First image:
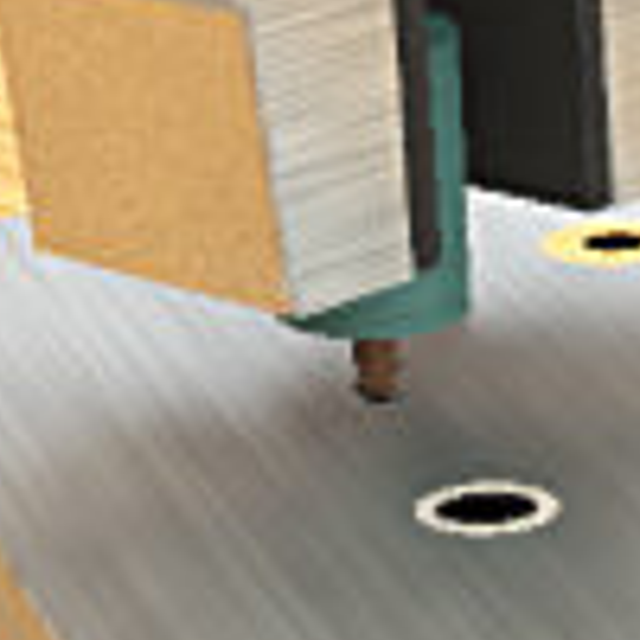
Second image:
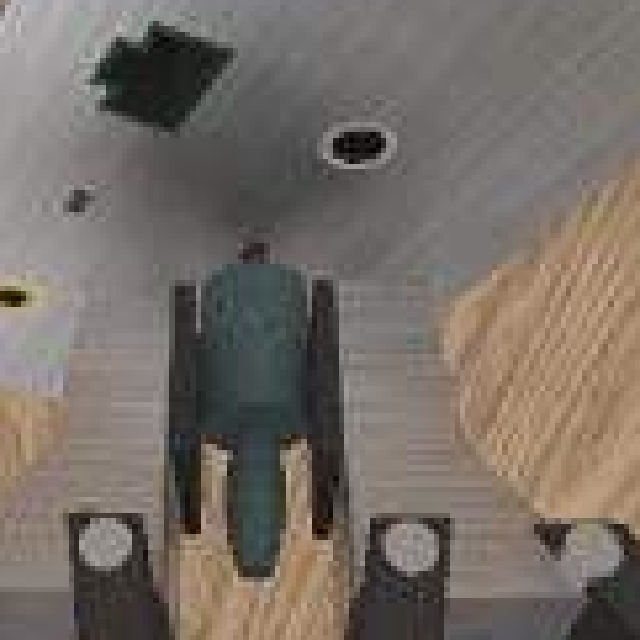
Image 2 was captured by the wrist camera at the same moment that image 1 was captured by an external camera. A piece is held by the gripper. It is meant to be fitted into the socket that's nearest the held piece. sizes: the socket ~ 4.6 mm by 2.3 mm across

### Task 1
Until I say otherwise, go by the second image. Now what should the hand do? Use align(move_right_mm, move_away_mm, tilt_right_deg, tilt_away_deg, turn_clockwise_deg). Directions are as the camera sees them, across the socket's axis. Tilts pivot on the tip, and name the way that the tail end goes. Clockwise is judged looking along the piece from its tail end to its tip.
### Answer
align(0.0, 0.0, 0, 0, 0)

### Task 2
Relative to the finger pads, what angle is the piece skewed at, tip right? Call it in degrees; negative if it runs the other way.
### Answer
0

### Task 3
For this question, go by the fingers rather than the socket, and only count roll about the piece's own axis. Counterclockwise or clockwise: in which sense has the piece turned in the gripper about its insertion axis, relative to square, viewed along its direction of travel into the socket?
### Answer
Clockwise
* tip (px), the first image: [377, 387]
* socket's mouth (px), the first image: [378, 390]
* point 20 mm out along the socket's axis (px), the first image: [356, 69]
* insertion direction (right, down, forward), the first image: [0.10, 0.97, 0.24]
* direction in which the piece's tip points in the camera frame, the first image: [0.10, 0.97, 0.24]
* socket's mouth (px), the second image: [253, 253]
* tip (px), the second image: [253, 255]
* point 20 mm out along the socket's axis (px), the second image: [255, 410]
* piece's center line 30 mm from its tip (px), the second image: [255, 501]
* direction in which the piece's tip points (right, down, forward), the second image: [0.05, -0.79, 0.61]
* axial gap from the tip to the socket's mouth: 0.2 mm
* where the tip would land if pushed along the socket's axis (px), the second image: [253, 254]
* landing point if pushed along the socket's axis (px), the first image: [377, 390]
